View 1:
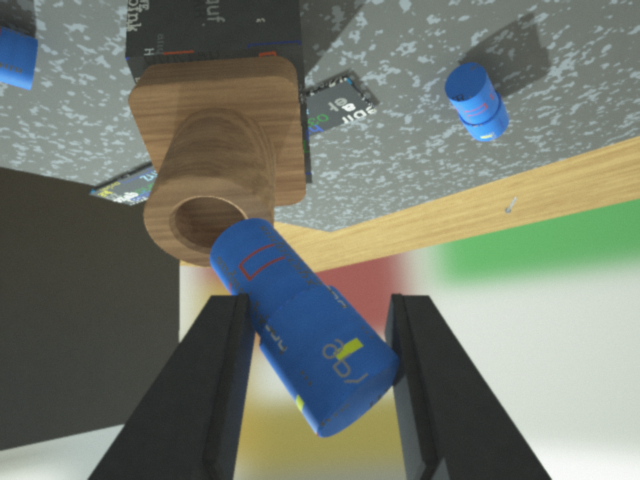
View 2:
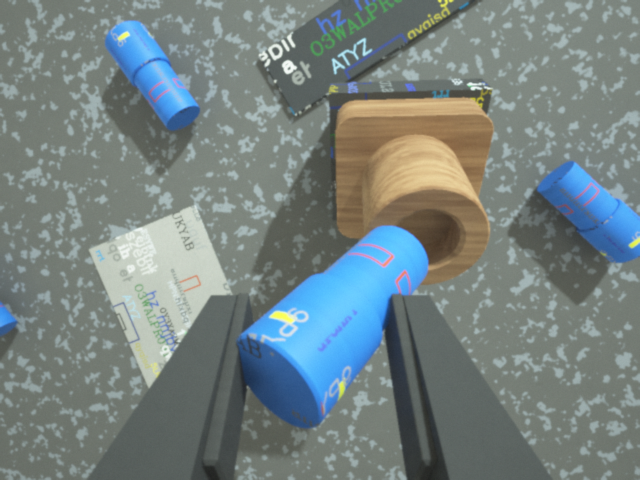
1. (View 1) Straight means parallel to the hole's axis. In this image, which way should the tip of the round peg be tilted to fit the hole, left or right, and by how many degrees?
Right, 32 degrees

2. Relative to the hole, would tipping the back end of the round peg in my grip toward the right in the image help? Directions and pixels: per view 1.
No

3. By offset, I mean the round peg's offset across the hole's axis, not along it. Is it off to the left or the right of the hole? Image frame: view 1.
right

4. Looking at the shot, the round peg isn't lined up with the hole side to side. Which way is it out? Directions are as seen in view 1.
Right
